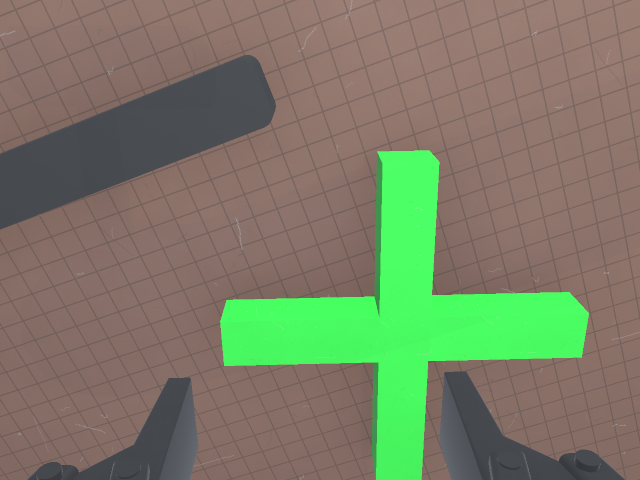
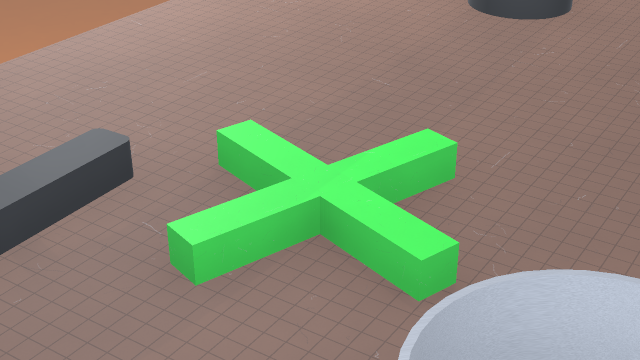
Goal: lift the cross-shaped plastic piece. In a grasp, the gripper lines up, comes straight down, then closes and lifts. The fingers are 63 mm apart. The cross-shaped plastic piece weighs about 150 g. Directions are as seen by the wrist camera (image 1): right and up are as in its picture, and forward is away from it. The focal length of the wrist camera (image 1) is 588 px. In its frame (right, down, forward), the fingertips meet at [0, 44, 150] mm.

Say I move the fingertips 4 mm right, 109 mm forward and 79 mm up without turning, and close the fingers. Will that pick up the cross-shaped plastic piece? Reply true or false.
false

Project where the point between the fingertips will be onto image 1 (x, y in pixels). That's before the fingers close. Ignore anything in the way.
[327, 159]
